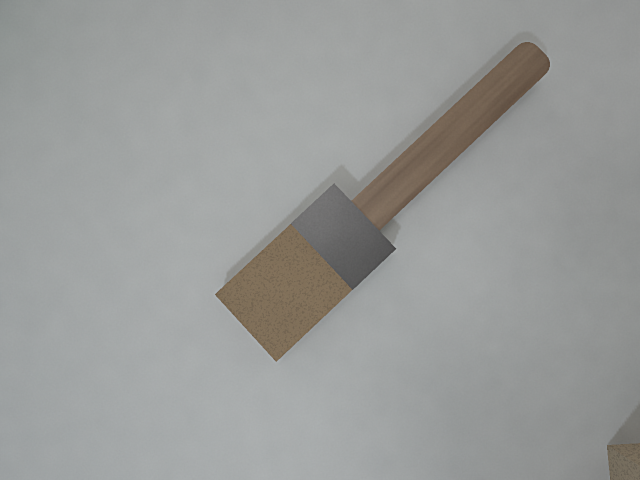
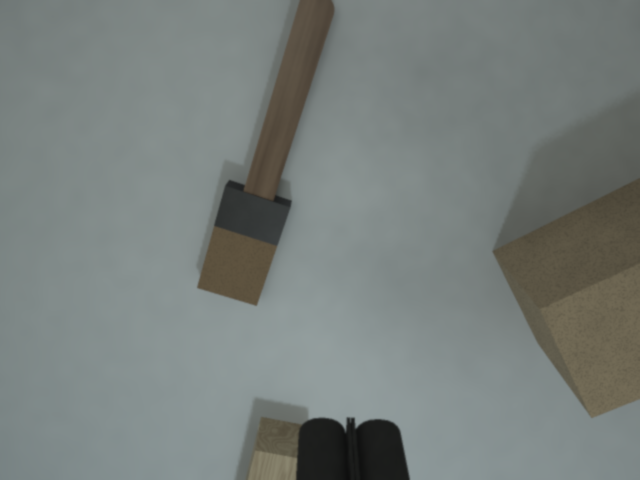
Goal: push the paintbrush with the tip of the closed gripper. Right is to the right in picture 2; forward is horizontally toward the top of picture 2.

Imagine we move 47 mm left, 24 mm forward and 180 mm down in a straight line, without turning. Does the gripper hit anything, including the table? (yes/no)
yes
